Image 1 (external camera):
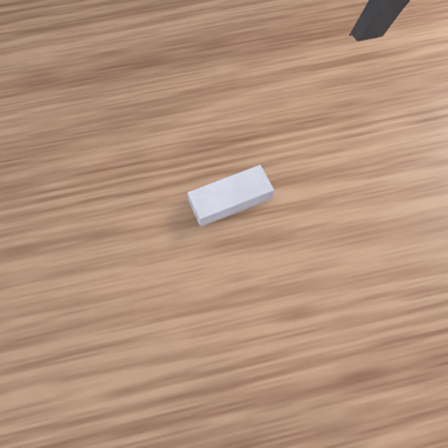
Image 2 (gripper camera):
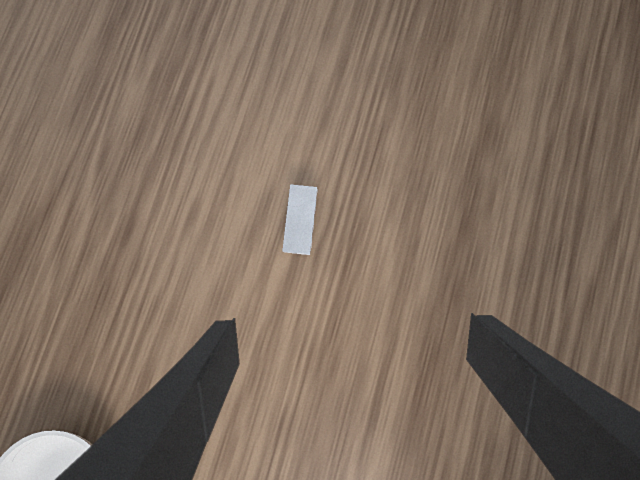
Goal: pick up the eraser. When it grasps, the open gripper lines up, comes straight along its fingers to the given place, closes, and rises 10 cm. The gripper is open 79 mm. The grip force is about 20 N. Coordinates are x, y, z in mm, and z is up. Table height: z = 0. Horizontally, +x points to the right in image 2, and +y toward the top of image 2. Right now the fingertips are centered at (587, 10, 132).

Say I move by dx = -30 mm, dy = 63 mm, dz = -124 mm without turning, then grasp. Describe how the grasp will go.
It's held firmly, and lifts cleanly.

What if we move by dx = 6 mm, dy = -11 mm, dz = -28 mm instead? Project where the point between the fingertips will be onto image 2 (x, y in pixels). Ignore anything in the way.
(359, 351)

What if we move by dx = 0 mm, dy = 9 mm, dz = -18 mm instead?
(348, 306)

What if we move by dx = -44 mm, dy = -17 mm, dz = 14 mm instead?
(208, 409)

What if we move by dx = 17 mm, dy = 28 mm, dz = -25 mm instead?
(384, 260)
